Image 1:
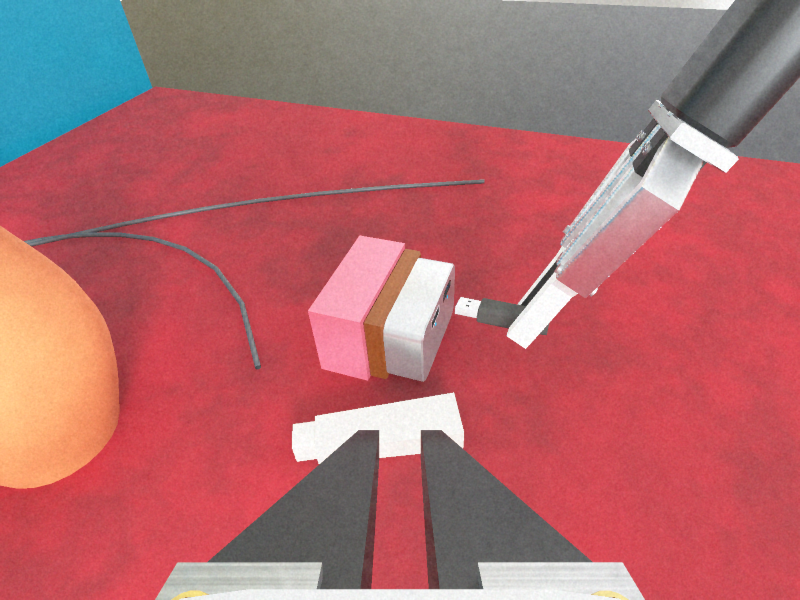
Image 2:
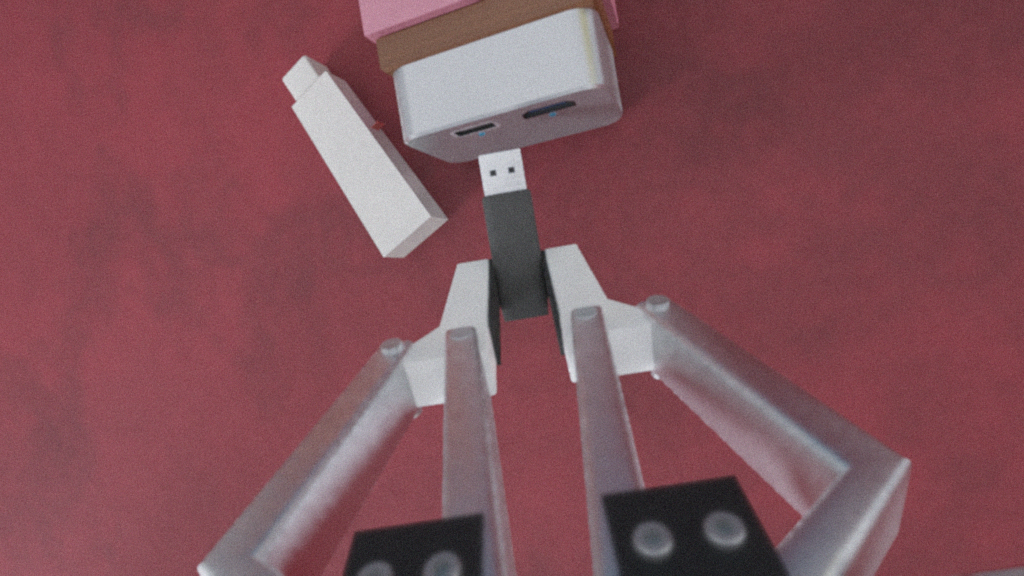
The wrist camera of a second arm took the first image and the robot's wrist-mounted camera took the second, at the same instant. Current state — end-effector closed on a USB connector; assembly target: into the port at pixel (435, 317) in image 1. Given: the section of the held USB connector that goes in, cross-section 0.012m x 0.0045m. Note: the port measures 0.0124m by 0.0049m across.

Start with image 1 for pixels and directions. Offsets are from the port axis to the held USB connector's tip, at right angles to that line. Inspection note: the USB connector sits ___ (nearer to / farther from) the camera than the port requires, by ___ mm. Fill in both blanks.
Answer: Farther from, 2.3 mm
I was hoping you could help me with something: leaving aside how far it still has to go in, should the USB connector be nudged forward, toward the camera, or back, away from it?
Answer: forward
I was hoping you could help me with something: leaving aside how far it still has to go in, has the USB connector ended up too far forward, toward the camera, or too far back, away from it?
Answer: back
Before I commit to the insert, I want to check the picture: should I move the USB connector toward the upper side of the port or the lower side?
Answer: Move it toward the lower side in the picture.
